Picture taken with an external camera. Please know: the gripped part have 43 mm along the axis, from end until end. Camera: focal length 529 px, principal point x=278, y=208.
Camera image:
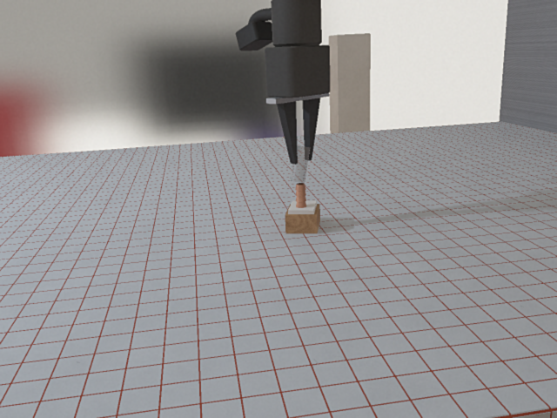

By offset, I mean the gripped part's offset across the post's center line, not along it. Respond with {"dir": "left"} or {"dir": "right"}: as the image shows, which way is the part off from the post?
{"dir": "left"}
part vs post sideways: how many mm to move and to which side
4 mm, right
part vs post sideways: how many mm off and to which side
4 mm, left
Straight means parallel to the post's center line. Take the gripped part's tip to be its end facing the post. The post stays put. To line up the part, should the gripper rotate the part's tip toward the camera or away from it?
Rotate the tip 12.9° away from the camera.
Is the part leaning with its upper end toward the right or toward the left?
Its upper end is leaning toward the right.
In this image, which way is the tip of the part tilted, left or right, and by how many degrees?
Left, 10.8 degrees
